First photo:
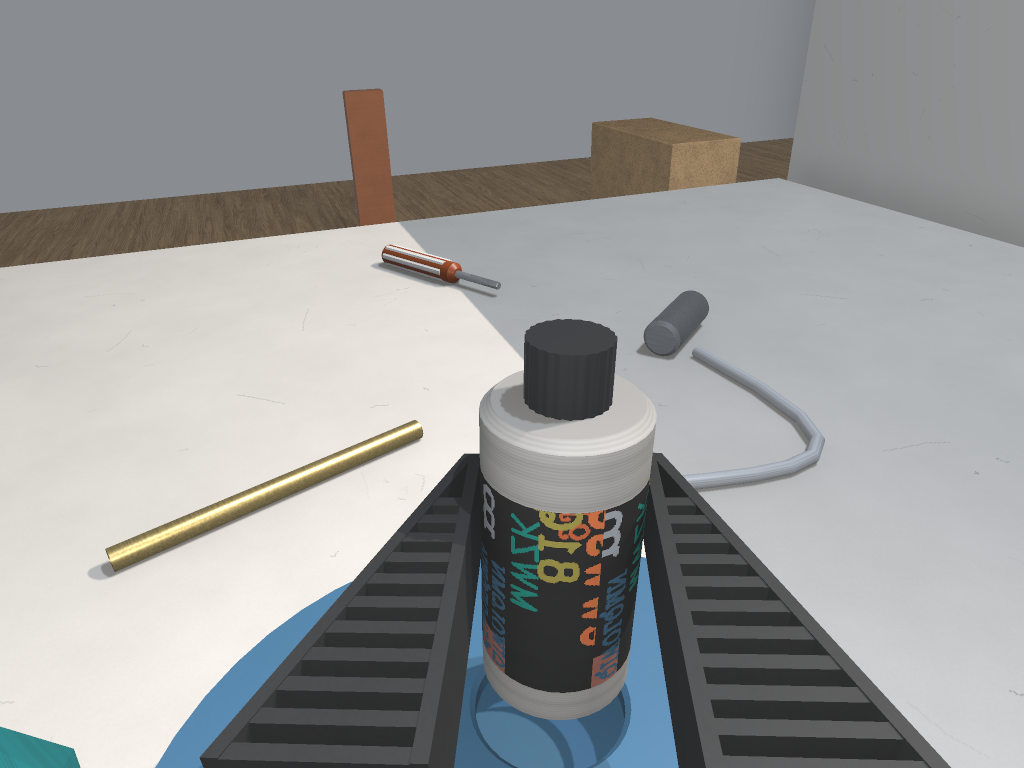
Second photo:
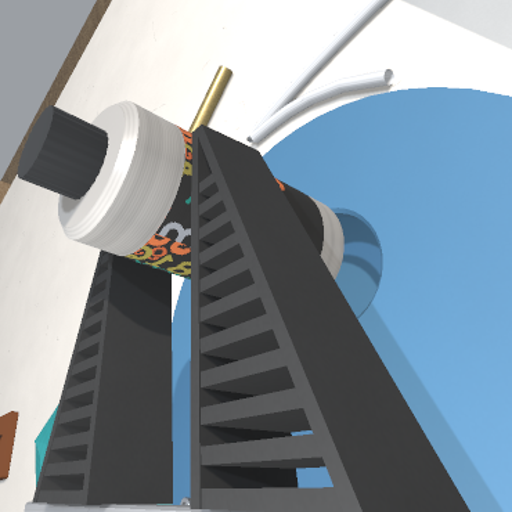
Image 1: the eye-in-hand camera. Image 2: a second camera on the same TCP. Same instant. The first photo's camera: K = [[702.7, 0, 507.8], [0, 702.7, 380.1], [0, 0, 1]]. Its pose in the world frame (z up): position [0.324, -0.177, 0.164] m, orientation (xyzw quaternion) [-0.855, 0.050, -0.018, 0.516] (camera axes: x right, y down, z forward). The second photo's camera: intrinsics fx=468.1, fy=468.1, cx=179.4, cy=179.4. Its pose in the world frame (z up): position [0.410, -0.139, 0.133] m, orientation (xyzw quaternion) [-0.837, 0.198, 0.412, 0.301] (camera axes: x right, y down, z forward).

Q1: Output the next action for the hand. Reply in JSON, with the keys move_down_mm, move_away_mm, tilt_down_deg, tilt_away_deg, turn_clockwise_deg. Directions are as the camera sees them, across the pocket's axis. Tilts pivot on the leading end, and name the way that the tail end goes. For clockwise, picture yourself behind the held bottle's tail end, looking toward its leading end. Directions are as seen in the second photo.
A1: {"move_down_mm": 0.5, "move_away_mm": 0.9, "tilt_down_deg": 2, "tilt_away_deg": 1, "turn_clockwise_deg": 0}

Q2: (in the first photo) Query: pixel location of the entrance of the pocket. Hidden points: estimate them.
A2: x=549, y=699

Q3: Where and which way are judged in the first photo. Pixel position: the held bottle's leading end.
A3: x=554, y=663

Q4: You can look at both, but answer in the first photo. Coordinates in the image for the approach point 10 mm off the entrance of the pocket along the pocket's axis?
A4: x=550, y=669

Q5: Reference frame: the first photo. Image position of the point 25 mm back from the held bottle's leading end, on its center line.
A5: x=559, y=575

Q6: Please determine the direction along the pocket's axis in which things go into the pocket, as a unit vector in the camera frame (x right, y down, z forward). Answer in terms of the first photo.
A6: [0.02, 0.88, 0.47]

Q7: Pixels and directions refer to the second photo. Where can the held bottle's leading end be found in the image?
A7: x=300, y=255

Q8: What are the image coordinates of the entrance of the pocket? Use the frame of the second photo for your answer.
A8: x=325, y=267

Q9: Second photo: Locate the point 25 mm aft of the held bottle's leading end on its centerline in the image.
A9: x=233, y=227

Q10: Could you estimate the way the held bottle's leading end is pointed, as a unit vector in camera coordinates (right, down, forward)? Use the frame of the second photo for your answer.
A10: [0.79, 0.37, 0.49]

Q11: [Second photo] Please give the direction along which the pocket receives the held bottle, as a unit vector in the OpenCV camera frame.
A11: [0.81, 0.34, 0.48]

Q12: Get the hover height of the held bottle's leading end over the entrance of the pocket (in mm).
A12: 12 mm

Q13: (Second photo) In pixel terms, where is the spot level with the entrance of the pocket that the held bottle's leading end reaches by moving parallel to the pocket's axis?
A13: x=328, y=266

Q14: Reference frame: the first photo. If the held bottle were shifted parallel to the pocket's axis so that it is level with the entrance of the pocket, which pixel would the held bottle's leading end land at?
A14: x=554, y=700
